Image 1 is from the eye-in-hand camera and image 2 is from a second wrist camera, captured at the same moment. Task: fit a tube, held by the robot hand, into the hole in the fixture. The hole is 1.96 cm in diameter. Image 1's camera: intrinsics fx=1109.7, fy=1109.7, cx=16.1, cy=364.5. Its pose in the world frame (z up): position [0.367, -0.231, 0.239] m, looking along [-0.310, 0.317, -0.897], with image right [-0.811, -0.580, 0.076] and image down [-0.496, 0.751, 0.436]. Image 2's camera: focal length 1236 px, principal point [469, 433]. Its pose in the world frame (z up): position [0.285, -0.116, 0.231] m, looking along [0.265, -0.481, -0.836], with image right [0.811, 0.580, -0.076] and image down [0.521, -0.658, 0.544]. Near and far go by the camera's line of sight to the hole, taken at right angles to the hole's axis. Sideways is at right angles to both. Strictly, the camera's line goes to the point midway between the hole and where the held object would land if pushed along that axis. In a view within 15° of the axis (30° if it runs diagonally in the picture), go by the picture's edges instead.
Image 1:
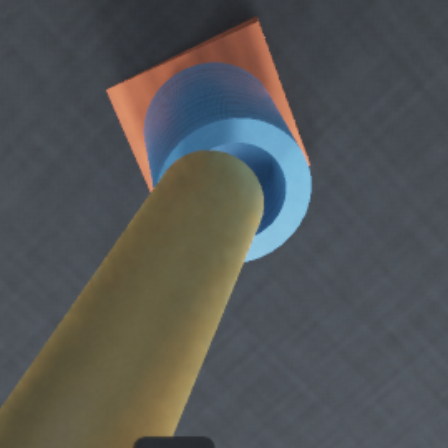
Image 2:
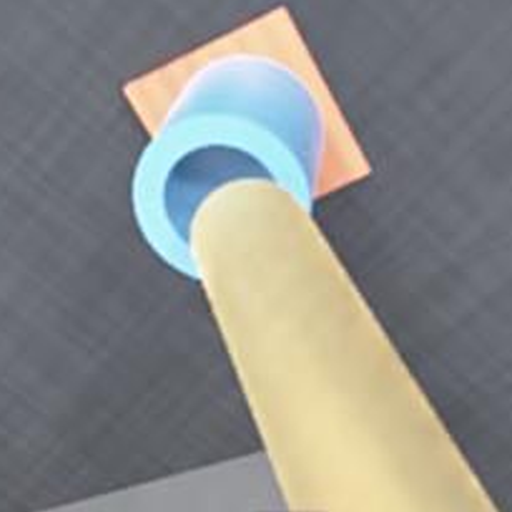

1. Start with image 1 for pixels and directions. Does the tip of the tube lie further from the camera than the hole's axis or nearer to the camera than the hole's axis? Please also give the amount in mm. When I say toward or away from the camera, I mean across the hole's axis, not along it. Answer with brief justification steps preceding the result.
Image 1: leading end at [209, 202], hole at [233, 193]
Image 2: leading end at [251, 237], hole at [222, 202]
Let g be the gap along the axis, d the offset away from image 1's camera, and s the offset to the right in image 1
s ≈ -4.6 mm
In image 1 it looks 0.0 mm out along the axis: 0.37 g + 0.93 d + 0.03 s = 0.0
In image 2 it looks 3.3 mm out along the axis: 0.36 g - 0.63 d + 0.69 s = 3.3
Solving: g = 10.8 mm, d = -4.1 mm
Answer: Nearer, 4.1 mm
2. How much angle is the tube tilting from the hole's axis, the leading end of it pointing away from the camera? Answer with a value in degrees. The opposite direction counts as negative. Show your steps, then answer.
Leading end at [209, 202]
50 mm back along its center line: [145, 318]
If it were straight, that would be at [248, 332]
The difference has a component of 38.3 px nearer to the camera
At about 6.36 px/mm, that's 38.3 / 6.36 = 6.0 mm
Its rear end leans asin(6.0 / 50) = 7° that way, so its leading end points further from the camera
Answer: +7
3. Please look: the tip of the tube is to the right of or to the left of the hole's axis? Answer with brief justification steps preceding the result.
Leading end at [209, 202], hole at [233, 193]
Gap along the axis ≈ 10.6 mm
Pushed straight in, it lands at [203, 182]
Its miss has a component of 25.1 px to the left
Scale that way ≈ 5.49 px/mm
Offset = 25.1 / 5.49 = 4.6 mm
Answer: Left
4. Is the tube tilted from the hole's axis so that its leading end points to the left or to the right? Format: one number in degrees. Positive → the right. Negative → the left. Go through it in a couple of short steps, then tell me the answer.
Leading end at [209, 202]
50 mm back along its center line: [145, 318]
If it were straight, that would be at [248, 332]
The difference has a component of 92.9 px to the left
At about 7.26 px/mm, that's 92.9 / 7.26 = 12.8 mm
Its rear end leans asin(12.8 / 50) = 15° that way, so its leading end points to the right
Answer: +15
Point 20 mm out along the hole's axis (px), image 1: [248, 234]
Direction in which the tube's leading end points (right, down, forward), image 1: [0.32, -0.45, 0.83]
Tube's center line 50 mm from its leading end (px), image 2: [322, 379]
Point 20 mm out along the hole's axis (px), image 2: [205, 247]
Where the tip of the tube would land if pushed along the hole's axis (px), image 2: [258, 214]
